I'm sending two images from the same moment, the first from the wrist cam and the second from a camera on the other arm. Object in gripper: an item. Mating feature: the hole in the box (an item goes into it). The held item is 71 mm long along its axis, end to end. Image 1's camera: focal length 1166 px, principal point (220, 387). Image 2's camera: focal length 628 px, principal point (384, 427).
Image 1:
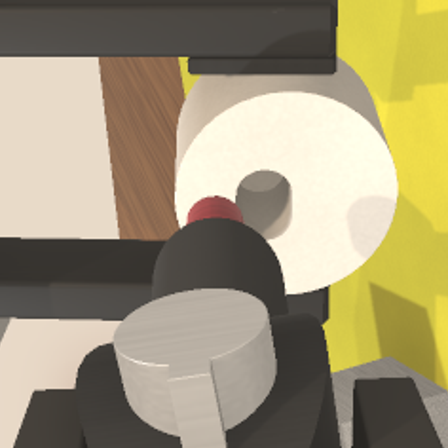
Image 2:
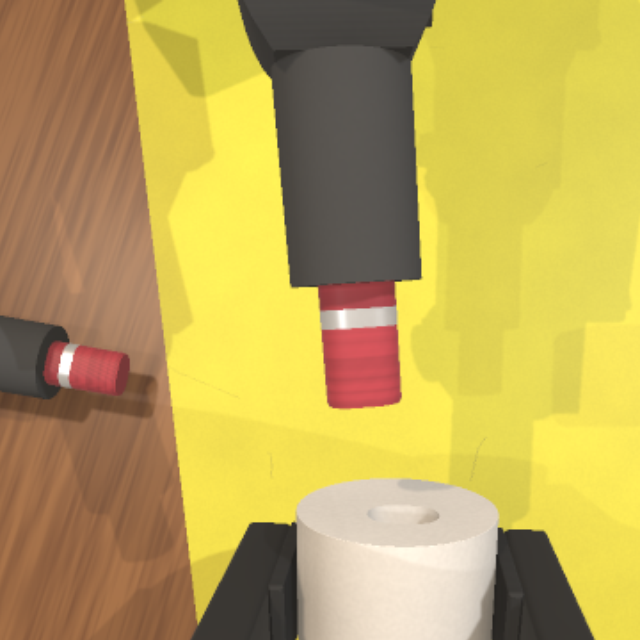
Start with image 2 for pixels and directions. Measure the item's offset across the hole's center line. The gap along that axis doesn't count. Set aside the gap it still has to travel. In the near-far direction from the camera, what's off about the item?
It's too near the camera.
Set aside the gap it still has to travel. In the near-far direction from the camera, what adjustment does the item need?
Move it farther from the camera.
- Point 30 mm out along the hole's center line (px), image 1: (275, 309)
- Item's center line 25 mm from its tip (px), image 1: (219, 317)
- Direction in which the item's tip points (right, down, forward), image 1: [-0.02, -0.51, 0.86]
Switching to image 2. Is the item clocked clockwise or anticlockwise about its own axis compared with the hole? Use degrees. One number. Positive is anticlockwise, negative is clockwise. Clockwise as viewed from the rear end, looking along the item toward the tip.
8
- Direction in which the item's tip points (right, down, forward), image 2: [0.06, 0.98, 0.21]
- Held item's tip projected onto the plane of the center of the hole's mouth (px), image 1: (214, 170)
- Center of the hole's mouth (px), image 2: (403, 514)
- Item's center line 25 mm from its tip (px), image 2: (352, 222)
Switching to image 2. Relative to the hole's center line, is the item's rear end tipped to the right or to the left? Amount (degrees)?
5° left
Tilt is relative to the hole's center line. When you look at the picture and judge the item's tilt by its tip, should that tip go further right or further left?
The tip should go further left.
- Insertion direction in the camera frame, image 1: [-0.02, -0.58, 0.82]
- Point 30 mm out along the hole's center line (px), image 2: (408, 326)
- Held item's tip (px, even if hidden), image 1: (216, 231)
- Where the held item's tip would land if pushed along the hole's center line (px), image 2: (363, 529)
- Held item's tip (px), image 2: (364, 403)
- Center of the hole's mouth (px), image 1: (264, 205)
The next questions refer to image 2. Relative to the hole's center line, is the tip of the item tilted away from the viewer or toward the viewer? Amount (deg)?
0°
